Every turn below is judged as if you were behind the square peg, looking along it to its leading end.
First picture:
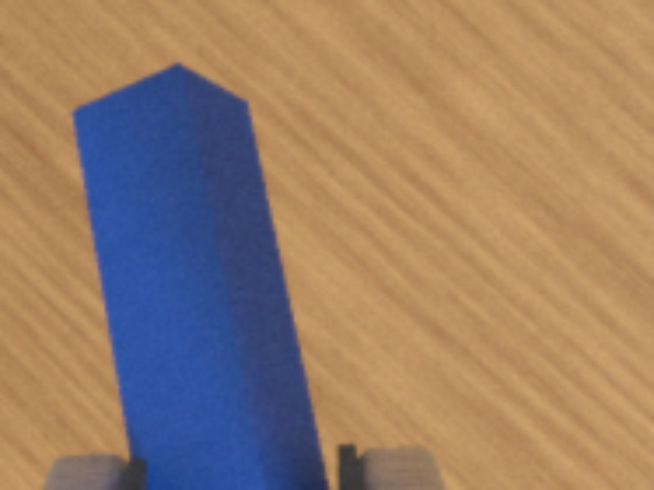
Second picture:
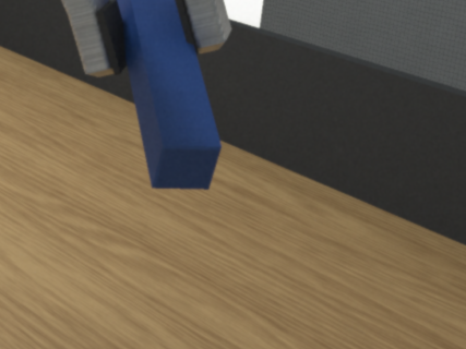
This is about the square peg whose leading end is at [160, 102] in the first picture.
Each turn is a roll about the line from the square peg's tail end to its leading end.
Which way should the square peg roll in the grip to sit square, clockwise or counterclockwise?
clockwise
